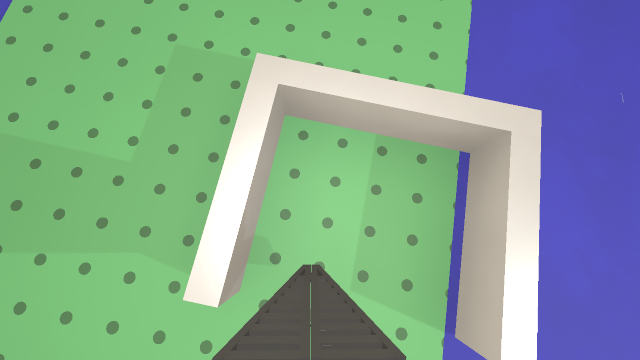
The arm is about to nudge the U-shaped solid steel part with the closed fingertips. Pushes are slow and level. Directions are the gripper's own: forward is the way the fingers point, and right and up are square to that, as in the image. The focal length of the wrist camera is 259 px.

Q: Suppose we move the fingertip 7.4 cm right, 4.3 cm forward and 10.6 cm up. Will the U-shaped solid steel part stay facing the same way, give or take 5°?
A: Yes

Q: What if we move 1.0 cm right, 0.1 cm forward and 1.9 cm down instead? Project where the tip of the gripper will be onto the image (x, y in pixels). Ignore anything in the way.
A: (330, 307)

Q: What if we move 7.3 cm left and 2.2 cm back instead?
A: (135, 303)

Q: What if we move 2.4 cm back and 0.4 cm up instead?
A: (310, 297)

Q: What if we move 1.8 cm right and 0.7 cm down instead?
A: (345, 287)

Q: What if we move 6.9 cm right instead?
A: (445, 275)
